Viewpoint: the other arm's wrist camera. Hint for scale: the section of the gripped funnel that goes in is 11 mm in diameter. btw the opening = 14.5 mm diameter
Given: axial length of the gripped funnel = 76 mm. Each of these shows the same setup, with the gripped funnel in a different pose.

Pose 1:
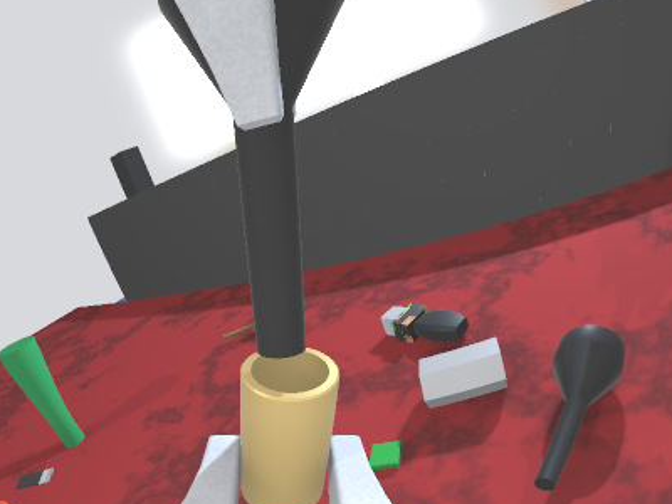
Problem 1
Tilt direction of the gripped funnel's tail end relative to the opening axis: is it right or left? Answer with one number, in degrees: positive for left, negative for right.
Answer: 6
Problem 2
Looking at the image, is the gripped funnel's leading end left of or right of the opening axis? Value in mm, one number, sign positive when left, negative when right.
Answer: 1.8
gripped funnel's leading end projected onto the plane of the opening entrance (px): [280, 367]

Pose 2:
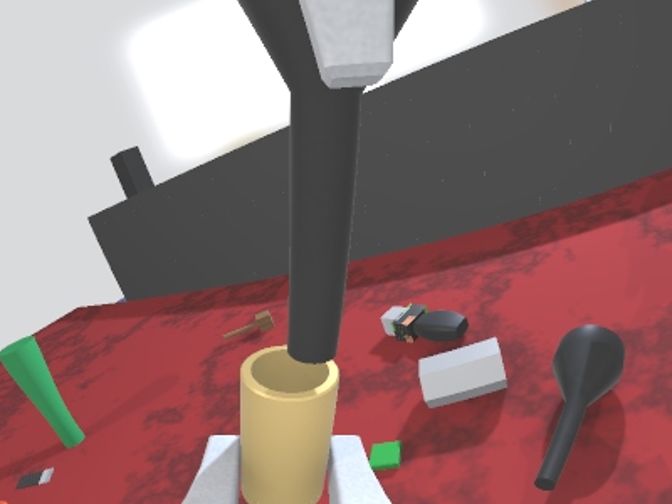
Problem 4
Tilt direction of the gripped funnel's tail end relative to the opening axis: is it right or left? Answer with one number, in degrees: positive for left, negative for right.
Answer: 0
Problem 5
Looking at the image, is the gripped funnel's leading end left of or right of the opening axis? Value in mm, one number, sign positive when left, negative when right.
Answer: -3.7
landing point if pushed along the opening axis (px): [310, 374]

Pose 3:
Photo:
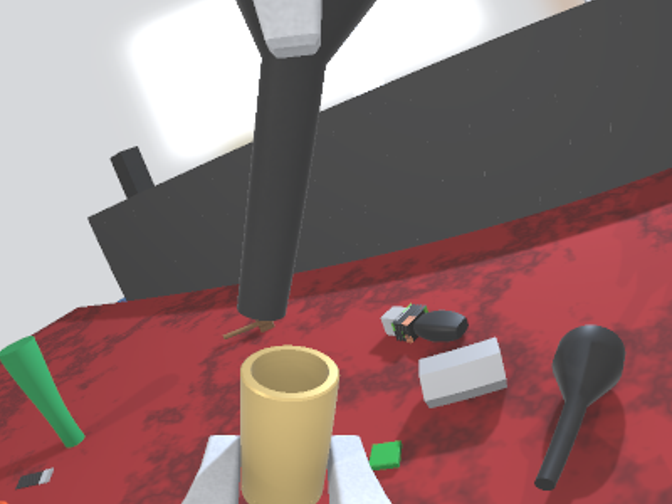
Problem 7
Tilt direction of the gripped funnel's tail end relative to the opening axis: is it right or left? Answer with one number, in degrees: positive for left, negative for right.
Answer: -6
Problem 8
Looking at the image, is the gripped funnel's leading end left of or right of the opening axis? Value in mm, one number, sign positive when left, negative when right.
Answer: 5.6
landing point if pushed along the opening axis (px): [260, 362]

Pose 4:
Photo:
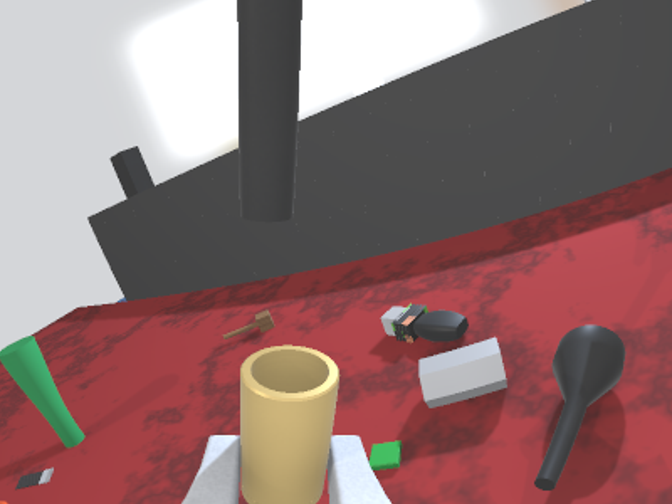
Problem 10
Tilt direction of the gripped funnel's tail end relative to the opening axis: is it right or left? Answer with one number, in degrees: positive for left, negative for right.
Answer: 0
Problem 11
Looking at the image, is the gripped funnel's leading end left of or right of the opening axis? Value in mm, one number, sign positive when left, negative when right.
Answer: 4.9
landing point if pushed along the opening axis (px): [263, 364]

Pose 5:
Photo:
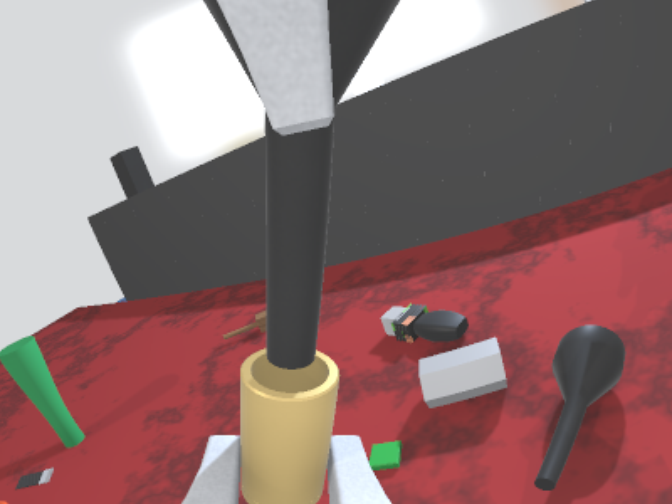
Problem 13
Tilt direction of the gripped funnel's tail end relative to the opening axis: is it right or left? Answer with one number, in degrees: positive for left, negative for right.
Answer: 0
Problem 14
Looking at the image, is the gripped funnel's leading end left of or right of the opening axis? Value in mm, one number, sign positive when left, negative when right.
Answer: 0.0
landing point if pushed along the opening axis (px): [290, 369]

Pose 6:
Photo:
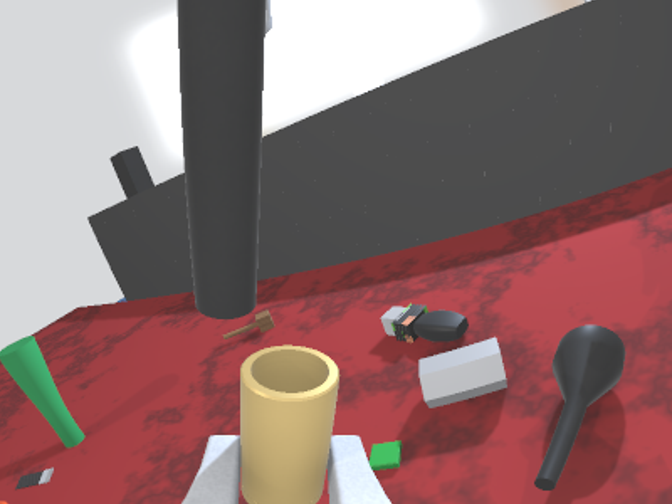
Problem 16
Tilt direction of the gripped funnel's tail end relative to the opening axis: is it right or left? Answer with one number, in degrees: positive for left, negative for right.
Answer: 0
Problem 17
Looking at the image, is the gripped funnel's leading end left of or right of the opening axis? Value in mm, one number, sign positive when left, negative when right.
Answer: 10.6
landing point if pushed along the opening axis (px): [227, 403]

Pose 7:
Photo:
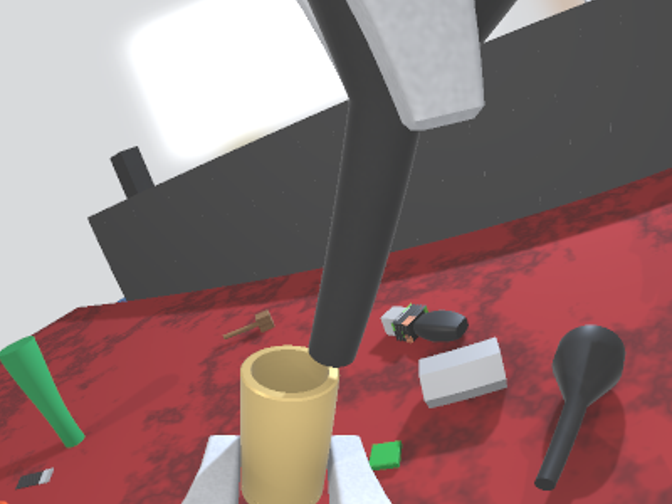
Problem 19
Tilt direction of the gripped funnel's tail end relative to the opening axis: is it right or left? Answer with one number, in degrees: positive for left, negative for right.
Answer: -7
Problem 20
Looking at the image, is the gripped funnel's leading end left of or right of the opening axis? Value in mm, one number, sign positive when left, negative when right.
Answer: -7.4
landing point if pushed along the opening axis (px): [329, 370]

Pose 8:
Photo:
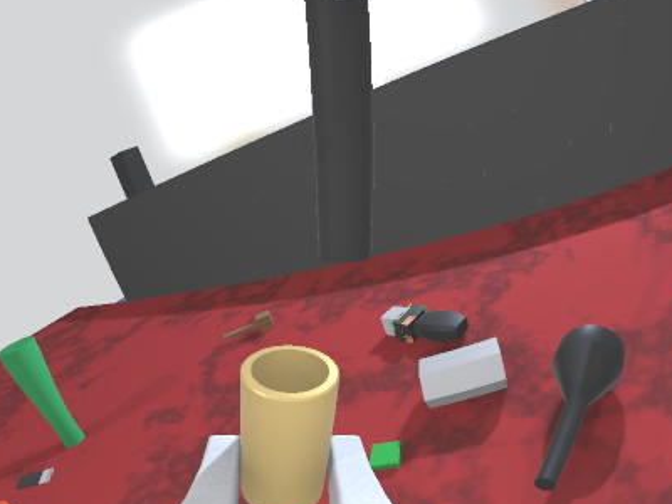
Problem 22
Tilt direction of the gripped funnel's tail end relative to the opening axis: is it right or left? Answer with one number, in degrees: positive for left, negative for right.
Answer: 3
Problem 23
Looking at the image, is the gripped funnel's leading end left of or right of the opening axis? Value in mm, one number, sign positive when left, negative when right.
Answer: -8.1
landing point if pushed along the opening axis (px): [334, 371]
